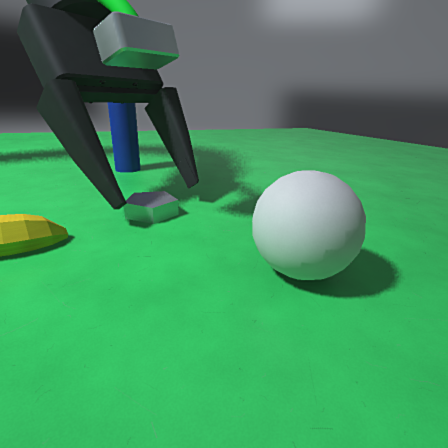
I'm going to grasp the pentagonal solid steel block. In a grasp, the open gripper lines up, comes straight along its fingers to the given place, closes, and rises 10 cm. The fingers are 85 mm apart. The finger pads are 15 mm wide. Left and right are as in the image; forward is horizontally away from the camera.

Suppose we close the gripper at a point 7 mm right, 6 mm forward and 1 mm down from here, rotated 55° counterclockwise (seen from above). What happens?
It slips out of the fingers as they lift.
